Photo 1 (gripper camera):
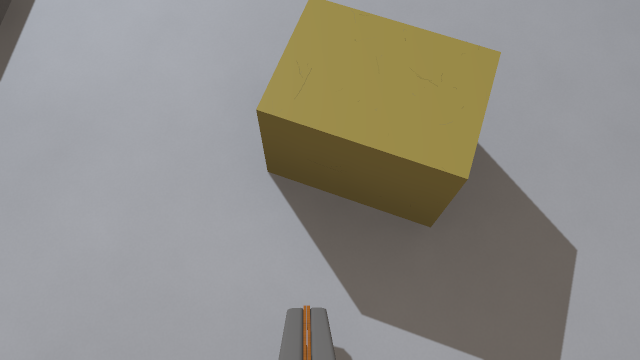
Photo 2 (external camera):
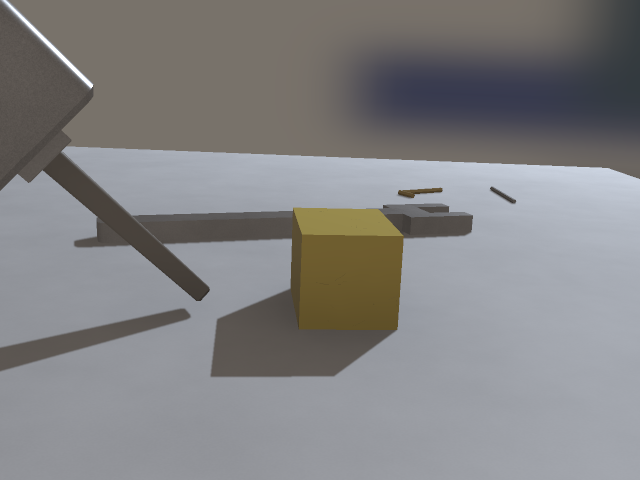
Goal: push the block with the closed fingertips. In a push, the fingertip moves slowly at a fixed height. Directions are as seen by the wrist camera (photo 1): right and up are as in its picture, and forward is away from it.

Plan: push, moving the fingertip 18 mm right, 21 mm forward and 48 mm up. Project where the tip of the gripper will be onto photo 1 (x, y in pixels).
(357, 172)

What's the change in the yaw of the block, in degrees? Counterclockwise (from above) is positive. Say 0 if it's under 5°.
0

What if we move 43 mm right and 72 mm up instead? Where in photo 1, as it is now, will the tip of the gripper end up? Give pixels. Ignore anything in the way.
(437, 95)
